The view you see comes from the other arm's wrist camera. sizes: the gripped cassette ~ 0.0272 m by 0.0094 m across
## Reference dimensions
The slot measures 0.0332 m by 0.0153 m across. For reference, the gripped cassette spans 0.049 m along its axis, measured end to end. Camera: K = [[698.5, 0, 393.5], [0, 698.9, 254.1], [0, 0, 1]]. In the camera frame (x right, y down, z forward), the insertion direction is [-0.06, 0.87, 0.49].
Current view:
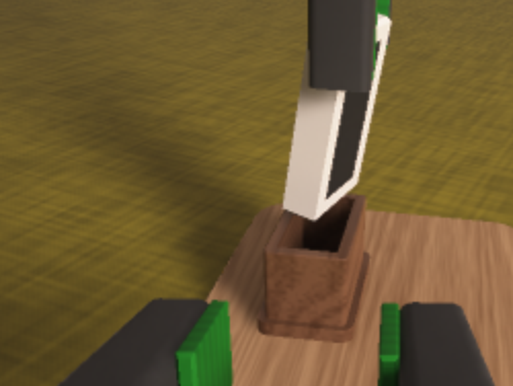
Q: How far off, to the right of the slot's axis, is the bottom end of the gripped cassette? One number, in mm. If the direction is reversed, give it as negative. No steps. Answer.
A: 1
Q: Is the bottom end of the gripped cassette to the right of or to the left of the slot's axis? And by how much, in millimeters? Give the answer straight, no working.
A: 1 mm right
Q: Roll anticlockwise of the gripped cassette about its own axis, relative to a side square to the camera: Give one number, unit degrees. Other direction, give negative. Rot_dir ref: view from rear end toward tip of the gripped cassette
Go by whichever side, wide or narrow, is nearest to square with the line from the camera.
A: -21.7
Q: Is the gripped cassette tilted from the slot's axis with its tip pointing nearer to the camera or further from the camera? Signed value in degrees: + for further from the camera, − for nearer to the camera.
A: 4.4
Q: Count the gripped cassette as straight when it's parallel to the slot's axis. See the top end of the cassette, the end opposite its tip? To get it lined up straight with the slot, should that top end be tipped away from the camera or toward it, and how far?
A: Away from the camera, 4.4 degrees.
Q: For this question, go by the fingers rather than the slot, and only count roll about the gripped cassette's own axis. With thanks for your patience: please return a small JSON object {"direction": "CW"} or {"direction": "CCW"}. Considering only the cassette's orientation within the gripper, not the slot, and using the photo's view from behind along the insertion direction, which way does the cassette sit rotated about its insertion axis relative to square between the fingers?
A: {"direction": "CW"}
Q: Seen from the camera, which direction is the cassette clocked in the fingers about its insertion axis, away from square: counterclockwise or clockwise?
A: clockwise
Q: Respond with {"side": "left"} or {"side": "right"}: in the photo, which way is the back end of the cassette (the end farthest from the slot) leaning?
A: {"side": "right"}
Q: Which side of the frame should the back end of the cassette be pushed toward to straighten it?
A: Left
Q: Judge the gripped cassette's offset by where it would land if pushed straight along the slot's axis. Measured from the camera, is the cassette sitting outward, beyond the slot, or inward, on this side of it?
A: Outward
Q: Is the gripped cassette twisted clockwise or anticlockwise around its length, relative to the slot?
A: Clockwise
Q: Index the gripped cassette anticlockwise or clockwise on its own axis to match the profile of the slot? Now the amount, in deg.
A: 16.3 degrees anticlockwise
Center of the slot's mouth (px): (319, 220)
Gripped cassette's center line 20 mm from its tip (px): (333, 132)
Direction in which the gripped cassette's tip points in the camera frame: [-0.21, 0.82, 0.53]
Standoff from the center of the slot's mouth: 4 mm
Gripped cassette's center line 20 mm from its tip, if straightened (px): (322, 128)
